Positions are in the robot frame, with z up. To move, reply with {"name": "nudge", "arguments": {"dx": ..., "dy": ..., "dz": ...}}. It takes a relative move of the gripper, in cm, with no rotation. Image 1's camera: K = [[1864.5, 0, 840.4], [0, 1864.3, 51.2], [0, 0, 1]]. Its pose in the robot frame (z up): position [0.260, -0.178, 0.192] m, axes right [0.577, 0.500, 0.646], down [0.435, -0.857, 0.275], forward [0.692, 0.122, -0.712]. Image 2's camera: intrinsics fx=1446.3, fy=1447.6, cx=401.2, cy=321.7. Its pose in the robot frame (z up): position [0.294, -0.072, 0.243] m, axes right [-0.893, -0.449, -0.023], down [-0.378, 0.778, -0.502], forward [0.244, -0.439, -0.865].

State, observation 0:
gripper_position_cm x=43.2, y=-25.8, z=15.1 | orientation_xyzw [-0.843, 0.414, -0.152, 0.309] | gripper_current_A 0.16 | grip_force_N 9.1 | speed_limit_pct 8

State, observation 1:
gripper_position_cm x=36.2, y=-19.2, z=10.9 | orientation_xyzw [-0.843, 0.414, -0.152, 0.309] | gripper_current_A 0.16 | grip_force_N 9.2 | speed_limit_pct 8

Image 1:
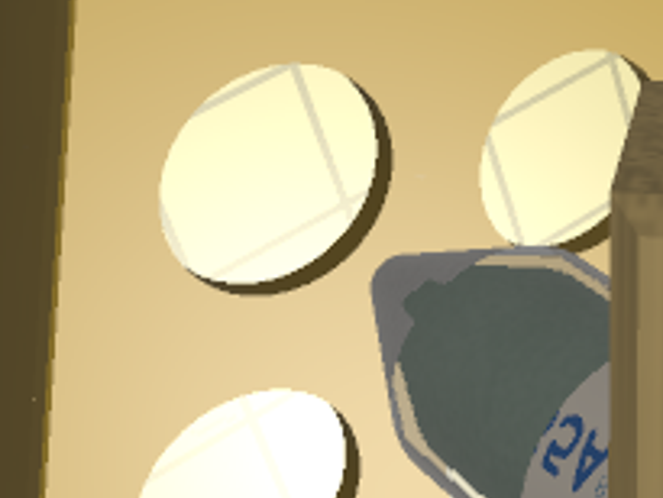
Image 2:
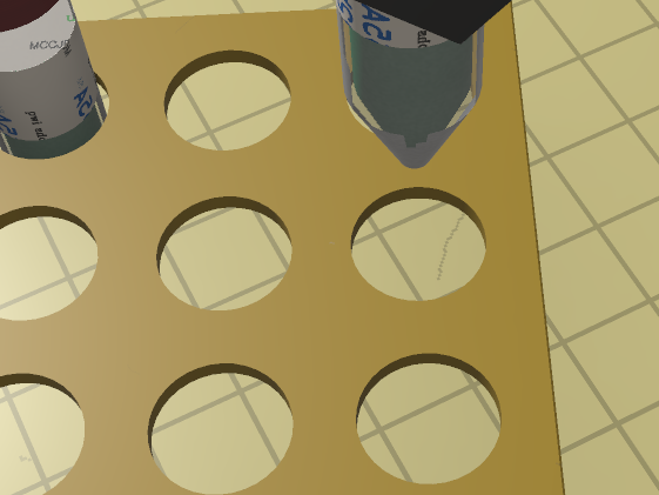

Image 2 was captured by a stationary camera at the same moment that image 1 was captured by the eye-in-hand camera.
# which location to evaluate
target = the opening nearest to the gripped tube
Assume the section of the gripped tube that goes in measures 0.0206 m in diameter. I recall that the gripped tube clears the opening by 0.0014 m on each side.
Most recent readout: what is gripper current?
0.16 A

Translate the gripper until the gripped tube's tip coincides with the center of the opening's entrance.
{"name": "nudge", "arguments": {"dx": -0.1, "dy": 0.1, "dz": -2.3}}

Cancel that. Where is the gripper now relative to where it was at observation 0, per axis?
x=-7.0, y=6.6, z=-4.2

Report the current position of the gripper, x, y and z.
x=36.2, y=-19.2, z=10.9

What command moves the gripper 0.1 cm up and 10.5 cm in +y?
{"name": "nudge", "arguments": {"dx": 0.0, "dy": 10.5, "dz": 0.1}}
